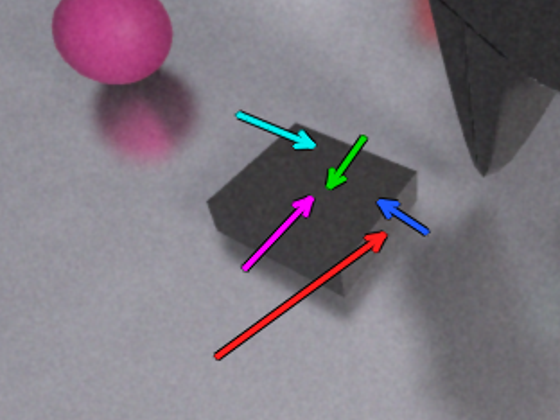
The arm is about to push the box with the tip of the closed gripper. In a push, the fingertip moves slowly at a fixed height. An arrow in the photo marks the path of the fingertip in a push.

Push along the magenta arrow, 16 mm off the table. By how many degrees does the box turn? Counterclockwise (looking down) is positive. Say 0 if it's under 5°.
0
